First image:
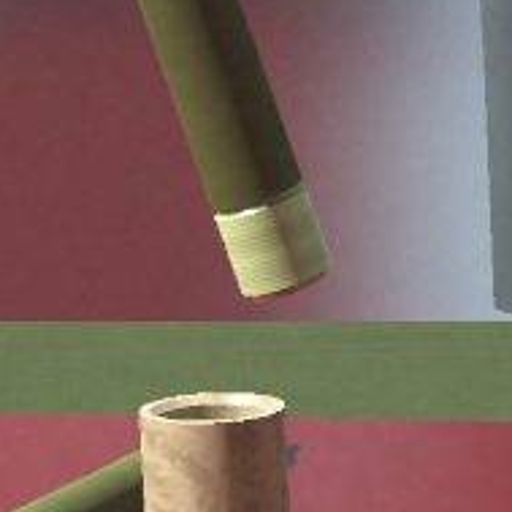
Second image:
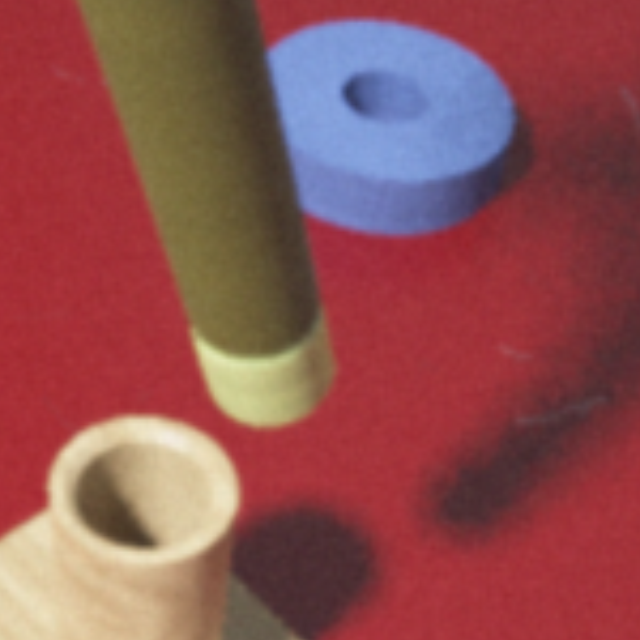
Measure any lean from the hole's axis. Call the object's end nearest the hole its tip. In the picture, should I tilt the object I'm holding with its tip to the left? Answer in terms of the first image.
Yes
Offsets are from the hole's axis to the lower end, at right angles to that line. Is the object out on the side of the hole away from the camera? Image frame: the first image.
No
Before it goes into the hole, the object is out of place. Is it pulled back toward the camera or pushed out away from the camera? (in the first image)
Pulled back
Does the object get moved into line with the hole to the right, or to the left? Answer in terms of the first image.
left
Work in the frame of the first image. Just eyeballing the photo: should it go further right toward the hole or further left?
It should go further left.
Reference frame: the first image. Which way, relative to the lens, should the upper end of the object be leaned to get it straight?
Away from the lens
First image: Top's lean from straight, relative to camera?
3° toward the camera.
